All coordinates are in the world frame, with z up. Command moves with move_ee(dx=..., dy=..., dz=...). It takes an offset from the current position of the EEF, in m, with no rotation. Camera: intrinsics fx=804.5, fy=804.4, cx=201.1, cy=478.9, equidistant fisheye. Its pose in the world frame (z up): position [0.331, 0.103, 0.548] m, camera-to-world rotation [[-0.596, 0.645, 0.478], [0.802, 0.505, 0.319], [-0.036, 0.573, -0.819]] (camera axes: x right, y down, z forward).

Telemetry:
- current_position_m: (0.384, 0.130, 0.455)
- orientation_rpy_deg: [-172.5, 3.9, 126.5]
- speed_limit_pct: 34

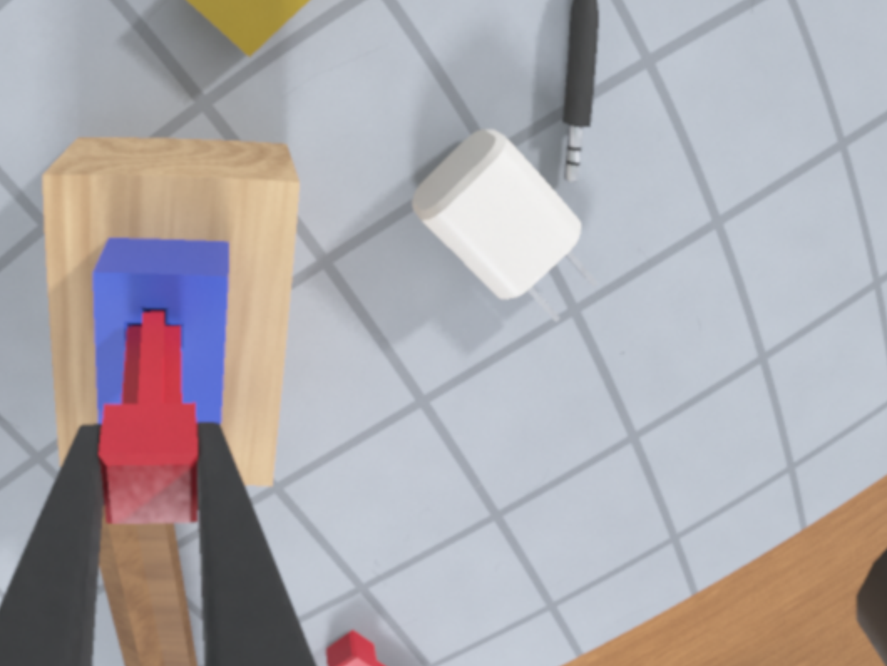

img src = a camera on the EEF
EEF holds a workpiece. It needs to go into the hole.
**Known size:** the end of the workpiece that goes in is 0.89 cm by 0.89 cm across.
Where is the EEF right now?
(0.384, 0.130, 0.455)
